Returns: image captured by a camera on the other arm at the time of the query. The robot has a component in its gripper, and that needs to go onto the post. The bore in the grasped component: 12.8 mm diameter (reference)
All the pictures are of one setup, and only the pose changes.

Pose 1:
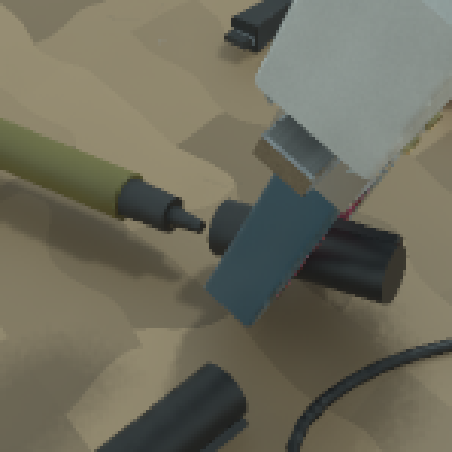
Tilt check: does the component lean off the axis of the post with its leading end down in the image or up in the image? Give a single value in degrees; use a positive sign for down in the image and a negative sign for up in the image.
6
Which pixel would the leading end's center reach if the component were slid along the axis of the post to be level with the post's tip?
(206, 220)

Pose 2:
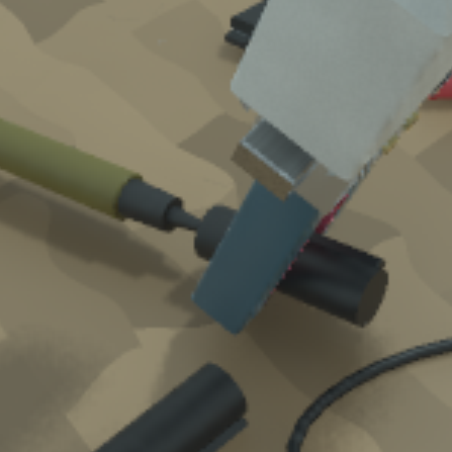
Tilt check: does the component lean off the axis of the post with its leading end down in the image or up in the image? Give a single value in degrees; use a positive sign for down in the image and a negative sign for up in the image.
0
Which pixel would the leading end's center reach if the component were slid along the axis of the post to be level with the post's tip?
(202, 227)

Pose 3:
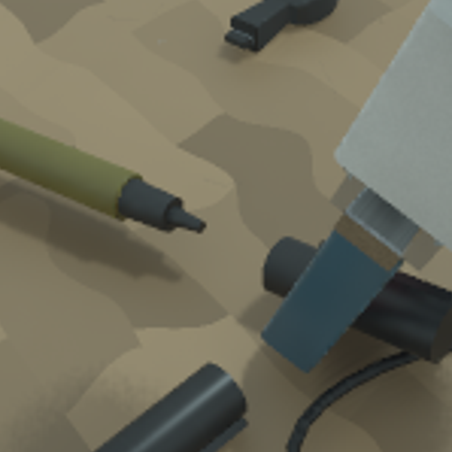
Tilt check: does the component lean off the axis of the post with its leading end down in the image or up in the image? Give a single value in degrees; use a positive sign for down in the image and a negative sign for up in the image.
0
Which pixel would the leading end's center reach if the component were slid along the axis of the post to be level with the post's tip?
(207, 233)

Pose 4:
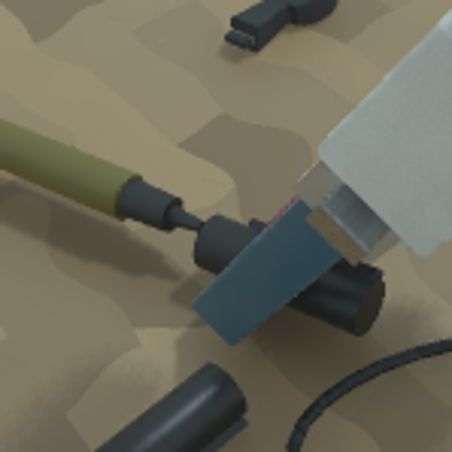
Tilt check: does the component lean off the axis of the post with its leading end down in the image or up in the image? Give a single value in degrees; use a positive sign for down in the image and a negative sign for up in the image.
0
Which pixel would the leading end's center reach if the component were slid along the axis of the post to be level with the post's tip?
(201, 237)

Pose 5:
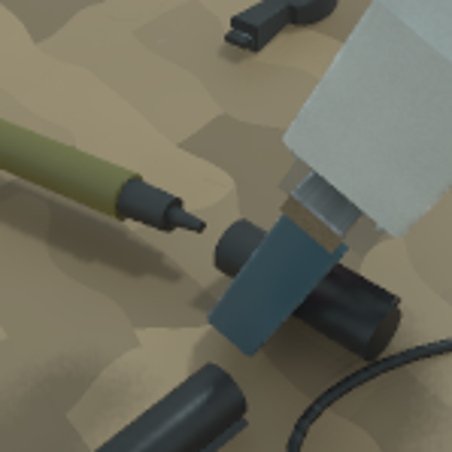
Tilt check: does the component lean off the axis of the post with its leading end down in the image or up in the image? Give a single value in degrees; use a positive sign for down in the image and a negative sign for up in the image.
-7
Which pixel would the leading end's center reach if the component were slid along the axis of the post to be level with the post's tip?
(205, 233)
